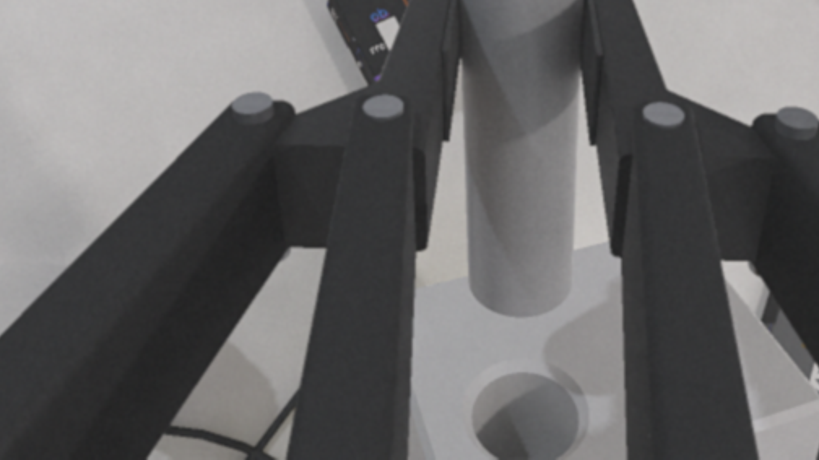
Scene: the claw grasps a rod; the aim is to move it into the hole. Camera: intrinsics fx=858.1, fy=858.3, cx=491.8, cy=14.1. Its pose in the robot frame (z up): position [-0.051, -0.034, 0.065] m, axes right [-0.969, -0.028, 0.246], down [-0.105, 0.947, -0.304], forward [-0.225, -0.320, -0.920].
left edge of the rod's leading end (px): (474, 280)
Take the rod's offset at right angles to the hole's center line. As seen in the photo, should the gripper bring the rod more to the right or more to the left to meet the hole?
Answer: It should bring it more to the right.
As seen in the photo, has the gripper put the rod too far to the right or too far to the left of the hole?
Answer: It has put it too far to the left.
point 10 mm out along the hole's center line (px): (526, 376)
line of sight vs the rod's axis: 46°
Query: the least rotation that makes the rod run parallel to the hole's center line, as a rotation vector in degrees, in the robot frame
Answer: [-1, -1, -1]
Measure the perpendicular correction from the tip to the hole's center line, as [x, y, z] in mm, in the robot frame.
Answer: [-1.4, 1.9, 2.3]
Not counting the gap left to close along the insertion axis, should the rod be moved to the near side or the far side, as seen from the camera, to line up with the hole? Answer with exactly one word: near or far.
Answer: near
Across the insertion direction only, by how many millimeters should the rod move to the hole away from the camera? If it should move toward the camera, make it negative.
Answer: -3 mm
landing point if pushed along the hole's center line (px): (516, 399)
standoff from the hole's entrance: 33 mm
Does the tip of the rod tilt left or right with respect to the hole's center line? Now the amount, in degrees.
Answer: right, 1°
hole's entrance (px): (525, 410)
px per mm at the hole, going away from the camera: 4.2
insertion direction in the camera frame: [-0.01, 0.89, 0.46]
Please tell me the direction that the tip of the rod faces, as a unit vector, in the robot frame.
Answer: [-0.21, 0.70, -0.68]
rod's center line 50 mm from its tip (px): (520, 56)
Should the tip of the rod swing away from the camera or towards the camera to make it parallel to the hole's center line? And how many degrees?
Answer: away, 1°
